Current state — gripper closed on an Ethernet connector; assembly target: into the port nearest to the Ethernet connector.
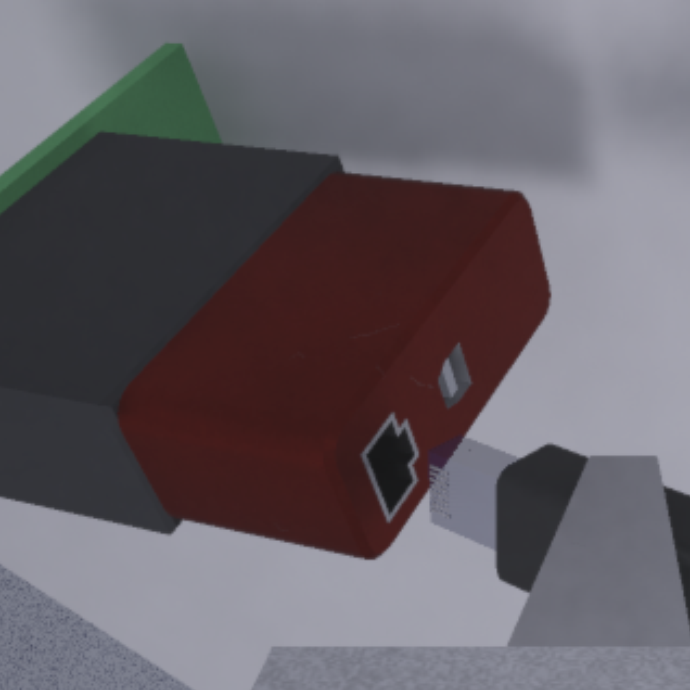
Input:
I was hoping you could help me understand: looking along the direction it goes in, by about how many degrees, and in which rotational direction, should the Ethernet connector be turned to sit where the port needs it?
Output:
19° counterclockwise
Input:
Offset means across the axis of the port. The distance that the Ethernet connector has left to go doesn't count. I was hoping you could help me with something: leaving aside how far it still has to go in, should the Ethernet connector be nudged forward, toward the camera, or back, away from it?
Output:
forward
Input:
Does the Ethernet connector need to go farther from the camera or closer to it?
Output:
Closer to the camera, by 2.4 mm.
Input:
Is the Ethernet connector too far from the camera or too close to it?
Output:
Too far from the camera, by 2.4 mm.
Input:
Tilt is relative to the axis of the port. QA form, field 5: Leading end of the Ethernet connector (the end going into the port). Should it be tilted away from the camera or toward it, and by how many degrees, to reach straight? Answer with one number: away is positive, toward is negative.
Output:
-9°
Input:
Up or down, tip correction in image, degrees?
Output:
Down 9°
